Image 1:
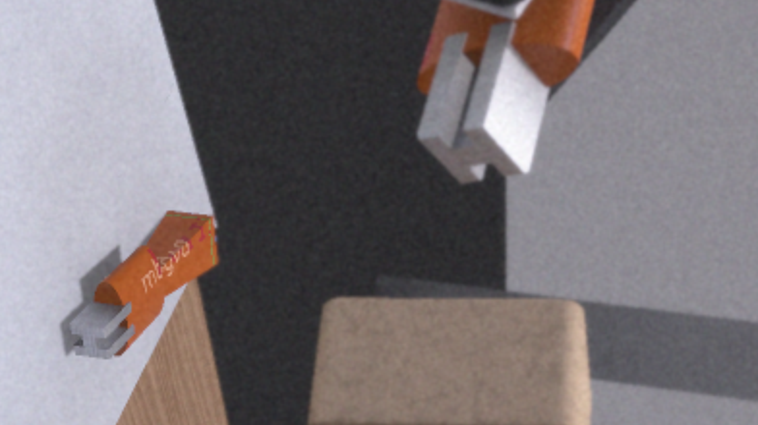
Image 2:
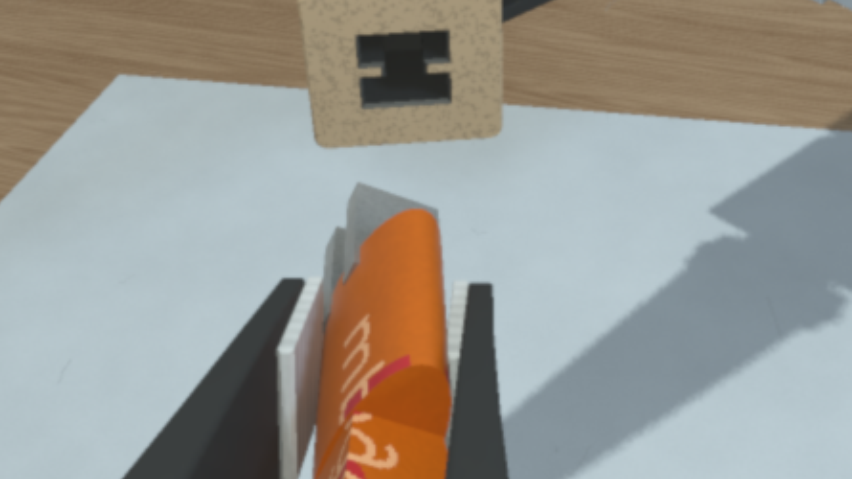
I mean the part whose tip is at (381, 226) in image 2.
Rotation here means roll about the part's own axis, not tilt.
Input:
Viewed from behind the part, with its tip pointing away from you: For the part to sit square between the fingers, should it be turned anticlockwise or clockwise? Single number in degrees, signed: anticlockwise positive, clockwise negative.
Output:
+24
